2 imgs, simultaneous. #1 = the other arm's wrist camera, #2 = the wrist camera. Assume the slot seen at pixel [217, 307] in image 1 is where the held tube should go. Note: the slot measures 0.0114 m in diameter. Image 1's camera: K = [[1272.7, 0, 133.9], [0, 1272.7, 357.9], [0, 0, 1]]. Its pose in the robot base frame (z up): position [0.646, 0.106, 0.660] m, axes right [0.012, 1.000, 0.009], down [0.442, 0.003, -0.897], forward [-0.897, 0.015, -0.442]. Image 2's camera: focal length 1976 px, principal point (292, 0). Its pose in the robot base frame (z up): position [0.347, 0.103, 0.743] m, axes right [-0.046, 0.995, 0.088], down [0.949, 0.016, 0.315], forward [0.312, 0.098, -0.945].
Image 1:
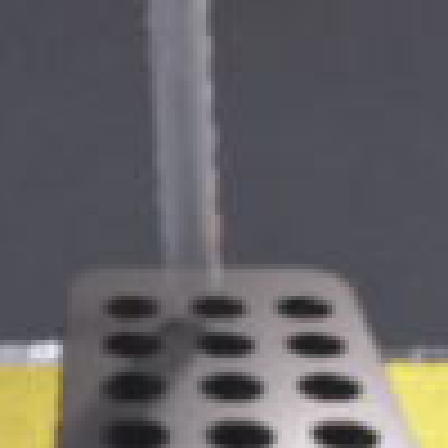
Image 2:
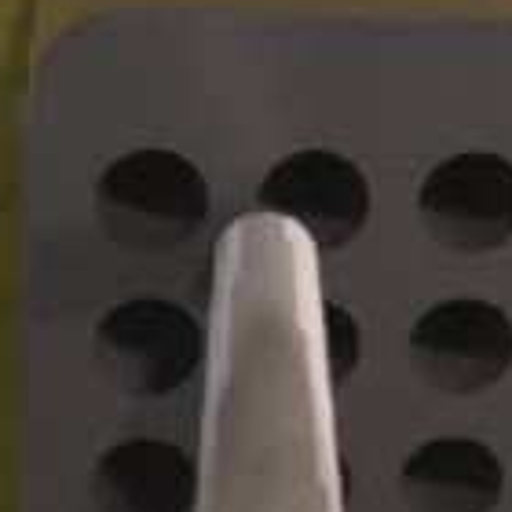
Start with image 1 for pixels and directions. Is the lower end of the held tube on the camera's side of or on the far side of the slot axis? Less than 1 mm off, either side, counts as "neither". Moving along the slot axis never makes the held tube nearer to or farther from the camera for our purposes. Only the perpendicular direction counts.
Camera's side
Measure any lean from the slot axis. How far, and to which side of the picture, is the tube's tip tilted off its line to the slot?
5.0° to the right
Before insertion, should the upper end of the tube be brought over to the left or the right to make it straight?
right
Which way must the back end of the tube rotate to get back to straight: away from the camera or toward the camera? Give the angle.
Toward the camera, 8.1°
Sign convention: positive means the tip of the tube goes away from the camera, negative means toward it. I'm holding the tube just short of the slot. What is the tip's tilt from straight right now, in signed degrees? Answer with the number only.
-8.1
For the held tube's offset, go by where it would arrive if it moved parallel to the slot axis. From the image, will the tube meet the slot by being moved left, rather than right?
No
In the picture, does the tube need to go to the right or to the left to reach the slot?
It needs to go to the right.
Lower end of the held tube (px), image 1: (192, 290)
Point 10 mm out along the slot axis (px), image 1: (219, 258)
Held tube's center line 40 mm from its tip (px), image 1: (180, 68)
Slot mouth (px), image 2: (313, 202)
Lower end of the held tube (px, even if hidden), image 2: (265, 258)
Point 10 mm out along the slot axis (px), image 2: (323, 245)
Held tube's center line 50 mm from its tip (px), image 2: (268, 464)
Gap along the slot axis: 5.0 mm
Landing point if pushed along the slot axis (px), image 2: (261, 236)
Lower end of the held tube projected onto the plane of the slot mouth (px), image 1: (192, 315)
